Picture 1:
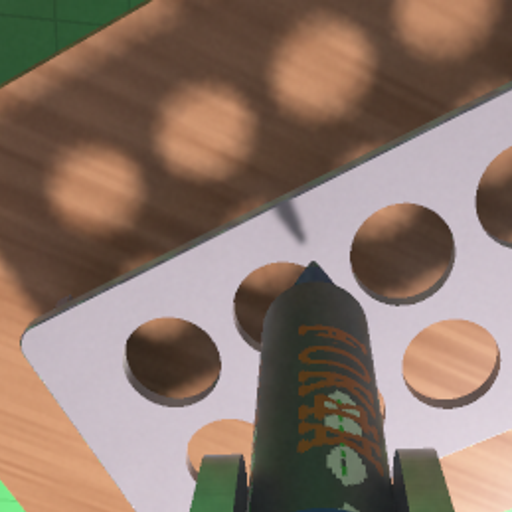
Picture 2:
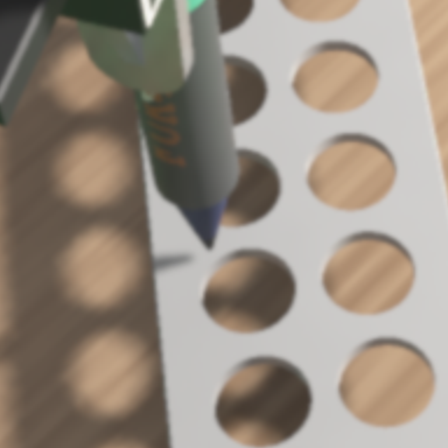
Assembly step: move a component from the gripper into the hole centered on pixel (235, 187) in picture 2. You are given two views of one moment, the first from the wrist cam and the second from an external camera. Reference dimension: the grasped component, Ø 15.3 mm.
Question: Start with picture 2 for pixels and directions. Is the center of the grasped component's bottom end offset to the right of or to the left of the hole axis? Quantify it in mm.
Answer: left, 6.8 mm

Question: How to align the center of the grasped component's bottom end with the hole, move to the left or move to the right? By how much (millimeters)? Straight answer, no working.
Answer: right, 6.8 mm

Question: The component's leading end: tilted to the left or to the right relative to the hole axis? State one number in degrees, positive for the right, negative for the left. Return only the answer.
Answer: 0

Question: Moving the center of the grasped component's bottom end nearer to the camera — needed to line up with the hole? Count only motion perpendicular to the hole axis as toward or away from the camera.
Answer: no

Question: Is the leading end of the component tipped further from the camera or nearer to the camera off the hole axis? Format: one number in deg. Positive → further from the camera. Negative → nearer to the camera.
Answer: 0
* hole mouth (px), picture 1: [402, 256]
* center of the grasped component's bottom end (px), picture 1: [313, 265]
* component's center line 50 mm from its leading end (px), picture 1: [317, 402]
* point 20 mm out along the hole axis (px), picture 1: [414, 299]
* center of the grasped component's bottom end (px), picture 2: [209, 246]
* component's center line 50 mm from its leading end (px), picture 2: [183, 106]
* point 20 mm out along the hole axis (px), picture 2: [227, 134]
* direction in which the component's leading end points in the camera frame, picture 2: [-0.06, 0.54, 0.84]
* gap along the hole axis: 2.9 mm
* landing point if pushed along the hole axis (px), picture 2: [211, 253]
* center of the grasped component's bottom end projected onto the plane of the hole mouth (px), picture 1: [313, 259]
